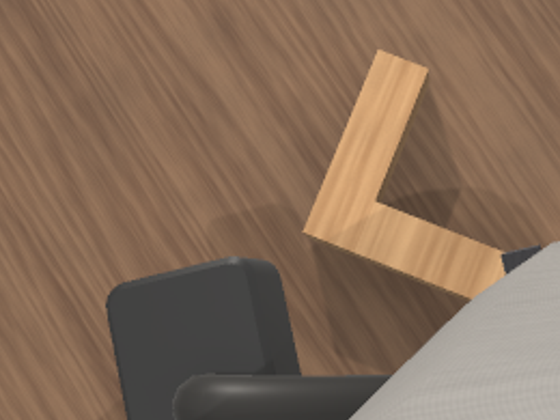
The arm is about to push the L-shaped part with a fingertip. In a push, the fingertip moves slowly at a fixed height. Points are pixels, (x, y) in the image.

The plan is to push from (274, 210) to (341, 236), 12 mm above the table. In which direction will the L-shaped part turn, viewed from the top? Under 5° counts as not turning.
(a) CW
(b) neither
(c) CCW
c
